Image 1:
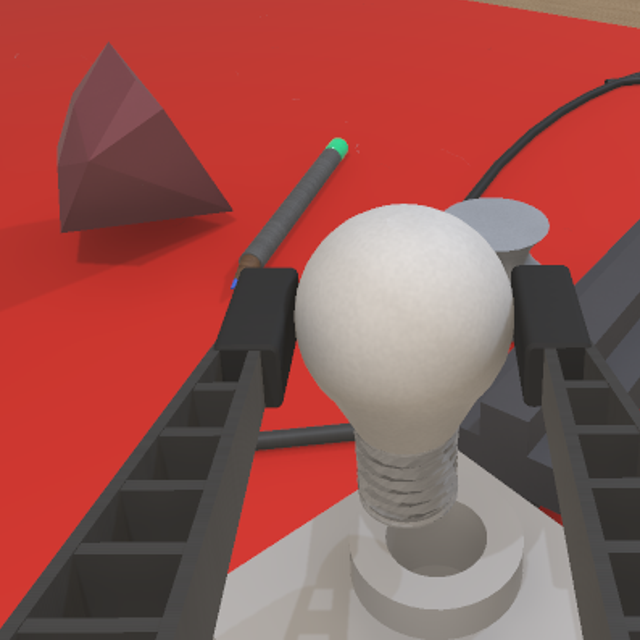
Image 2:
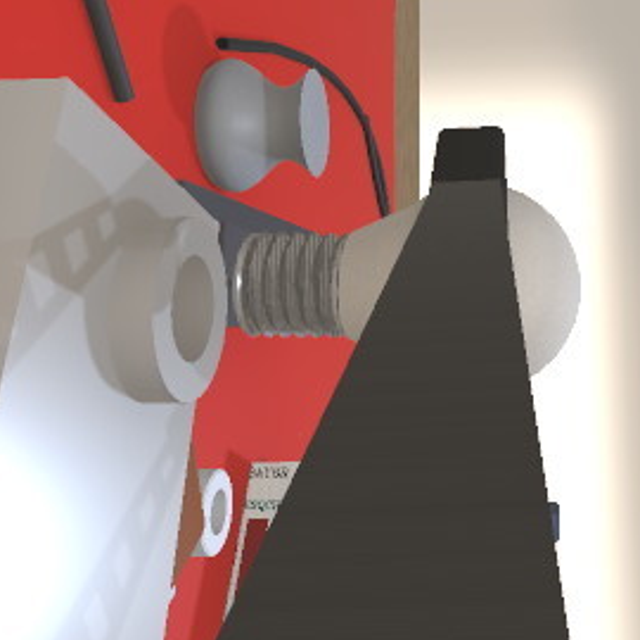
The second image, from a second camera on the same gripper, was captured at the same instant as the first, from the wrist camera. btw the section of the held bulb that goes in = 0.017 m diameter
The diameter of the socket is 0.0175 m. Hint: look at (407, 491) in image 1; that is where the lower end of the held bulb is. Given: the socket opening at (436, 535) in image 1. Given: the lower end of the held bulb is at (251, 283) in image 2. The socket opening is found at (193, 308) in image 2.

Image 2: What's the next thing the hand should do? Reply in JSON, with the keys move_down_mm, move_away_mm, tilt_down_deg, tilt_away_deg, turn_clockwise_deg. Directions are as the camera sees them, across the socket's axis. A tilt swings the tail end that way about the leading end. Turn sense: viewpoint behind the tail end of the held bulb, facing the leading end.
{"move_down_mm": 3.8, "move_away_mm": 2.9, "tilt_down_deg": -2, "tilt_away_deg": 3, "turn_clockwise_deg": 0}
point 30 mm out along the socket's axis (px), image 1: (436, 396)
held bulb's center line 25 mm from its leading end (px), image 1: (405, 375)
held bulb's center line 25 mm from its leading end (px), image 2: (402, 285)
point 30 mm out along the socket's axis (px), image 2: (372, 305)
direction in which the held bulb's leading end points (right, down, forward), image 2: [-0.99, 0.01, 0.13]
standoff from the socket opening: 10.7 mm
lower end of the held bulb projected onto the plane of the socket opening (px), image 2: (187, 284)
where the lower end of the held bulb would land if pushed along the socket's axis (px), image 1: (408, 537)
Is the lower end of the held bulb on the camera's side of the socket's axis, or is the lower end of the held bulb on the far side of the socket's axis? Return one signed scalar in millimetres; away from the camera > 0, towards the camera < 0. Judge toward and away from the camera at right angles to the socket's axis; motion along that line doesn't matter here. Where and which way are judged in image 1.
-0.4
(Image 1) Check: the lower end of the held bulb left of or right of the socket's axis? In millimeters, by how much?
4.8 mm left
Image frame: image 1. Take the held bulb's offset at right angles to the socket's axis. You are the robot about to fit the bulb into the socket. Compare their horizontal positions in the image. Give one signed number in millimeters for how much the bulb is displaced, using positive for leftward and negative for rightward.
+4.8 mm
